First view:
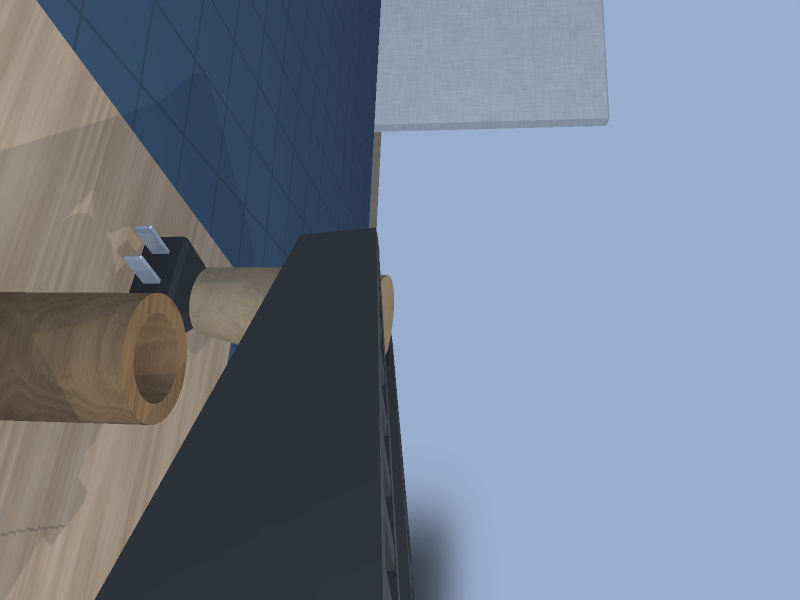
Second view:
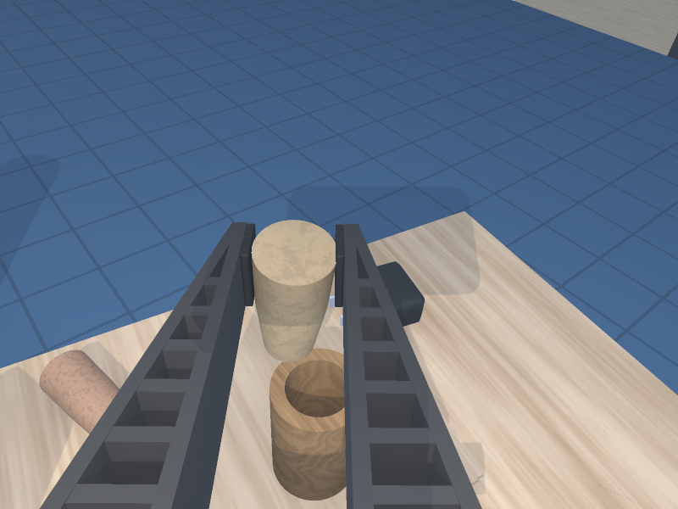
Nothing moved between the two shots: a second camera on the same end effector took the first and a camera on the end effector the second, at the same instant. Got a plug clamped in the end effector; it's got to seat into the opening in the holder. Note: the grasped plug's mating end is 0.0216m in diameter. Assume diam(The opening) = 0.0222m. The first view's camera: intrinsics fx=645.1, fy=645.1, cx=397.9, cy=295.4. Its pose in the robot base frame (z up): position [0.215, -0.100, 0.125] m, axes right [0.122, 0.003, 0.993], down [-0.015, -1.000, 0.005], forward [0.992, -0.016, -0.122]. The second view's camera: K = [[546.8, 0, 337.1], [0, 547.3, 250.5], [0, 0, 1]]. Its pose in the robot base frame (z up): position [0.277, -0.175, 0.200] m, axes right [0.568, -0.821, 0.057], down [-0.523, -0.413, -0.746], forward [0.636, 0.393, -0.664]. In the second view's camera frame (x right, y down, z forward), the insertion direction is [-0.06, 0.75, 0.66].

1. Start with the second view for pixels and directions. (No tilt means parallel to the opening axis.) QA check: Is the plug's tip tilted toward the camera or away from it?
The tip is tilted 8° away from the camera.

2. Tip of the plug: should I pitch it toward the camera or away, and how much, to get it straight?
Toward, 8°

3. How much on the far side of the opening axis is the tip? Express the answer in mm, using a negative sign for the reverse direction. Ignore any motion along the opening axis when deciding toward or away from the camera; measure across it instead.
10.1

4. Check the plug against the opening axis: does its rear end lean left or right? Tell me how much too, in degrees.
2° right

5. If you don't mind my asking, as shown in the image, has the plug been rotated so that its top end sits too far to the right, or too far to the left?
Its top end sits 2° too far to the right.

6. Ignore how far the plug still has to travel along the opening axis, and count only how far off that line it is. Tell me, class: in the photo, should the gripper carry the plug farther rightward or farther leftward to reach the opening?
It should carry it farther rightward.

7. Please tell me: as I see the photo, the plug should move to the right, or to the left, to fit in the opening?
To the right
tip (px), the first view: [207, 301]
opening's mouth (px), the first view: [157, 358]
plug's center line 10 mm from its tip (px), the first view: [244, 306]
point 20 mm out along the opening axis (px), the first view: [235, 359]
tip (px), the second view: [289, 339]
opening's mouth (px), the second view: [318, 387]
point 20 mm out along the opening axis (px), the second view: [320, 349]
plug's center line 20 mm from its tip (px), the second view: [291, 304]
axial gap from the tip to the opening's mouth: 11.8 mm
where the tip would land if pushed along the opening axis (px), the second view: [289, 361]
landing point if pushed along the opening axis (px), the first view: [161, 300]

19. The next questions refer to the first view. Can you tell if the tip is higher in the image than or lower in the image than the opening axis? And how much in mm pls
14.2 mm higher

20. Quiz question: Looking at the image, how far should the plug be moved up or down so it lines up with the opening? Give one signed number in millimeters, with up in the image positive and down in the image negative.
-14.2 mm
